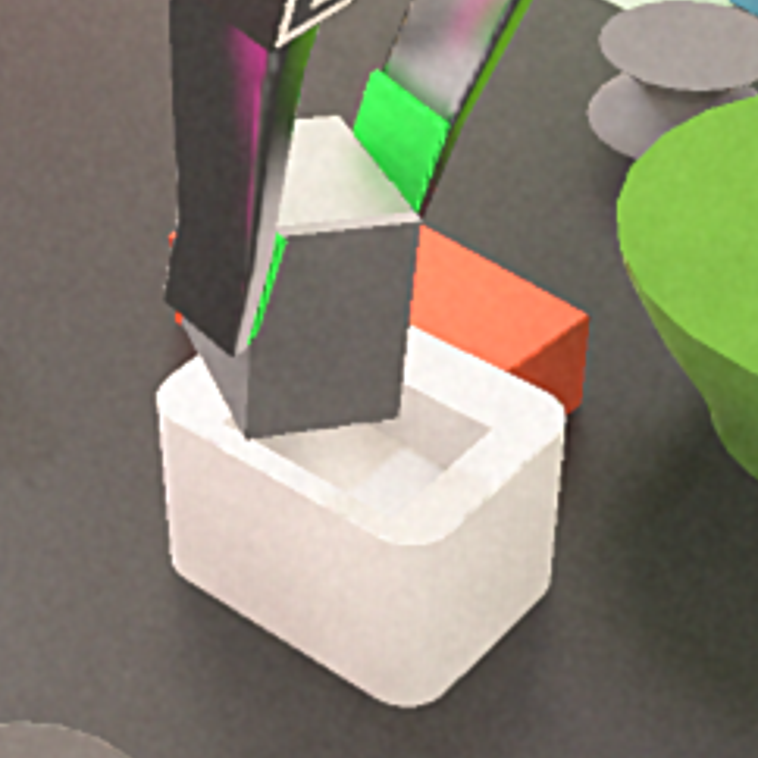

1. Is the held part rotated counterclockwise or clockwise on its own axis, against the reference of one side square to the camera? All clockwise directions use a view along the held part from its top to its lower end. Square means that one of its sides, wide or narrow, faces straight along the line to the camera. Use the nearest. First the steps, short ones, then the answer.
Across its lower end, its midline runs from [218, 383] to [353, 365]
Square to the camera, that would run from [215, 369] to [358, 380]
So it's rolled about 21° counterclockwise
Final answer: Counterclockwise
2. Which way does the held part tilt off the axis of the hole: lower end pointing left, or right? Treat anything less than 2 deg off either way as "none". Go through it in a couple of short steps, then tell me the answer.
Lower end at [286, 374]
30 mm back along its center line: [297, 230]
If it were straight, that would be at [282, 240]
The difference has a component of 14.8 px right
At about 5.8 px/mm, that's 14.8 / 5.8 = 2.6 mm
Its top leans asin(2.6 / 30) = 5° that way, so its lower end points left
Final answer: Left
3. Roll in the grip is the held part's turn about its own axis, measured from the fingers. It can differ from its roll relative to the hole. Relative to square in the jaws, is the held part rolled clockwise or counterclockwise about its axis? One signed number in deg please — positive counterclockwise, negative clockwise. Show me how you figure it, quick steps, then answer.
Across its lower end, its midline runs from [218, 383] to [353, 365]
Square in the fingers, that would run from [239, 403] to [332, 347]
So it's rolled about 31° clockwise
Final answer: -31
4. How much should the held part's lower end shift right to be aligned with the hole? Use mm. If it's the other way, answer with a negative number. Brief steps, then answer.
Lower end at [286, 374], hole at [356, 425]
Gap along the axis ≈ 22.8 mm
Pushed straight in, it lands at [289, 467]
Its miss has a component of 67.6 px left
Scale that way ≈ 5.21 px/mm
Offset = 67.6 / 5.21 = 13.0 mm
Final answer: 13.0
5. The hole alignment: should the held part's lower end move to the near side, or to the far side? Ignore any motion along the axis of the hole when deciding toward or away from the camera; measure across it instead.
Far side
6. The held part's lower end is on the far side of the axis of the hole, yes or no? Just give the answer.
No
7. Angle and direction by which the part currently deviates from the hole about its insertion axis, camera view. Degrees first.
31° clockwise
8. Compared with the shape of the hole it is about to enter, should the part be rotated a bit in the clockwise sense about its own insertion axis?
No
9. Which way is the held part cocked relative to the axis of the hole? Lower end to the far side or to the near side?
Near side
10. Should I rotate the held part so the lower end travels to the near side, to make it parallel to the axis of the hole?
No
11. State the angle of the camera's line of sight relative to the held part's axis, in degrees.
57
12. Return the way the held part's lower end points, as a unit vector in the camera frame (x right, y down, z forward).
[-0.06, 0.83, 0.55]
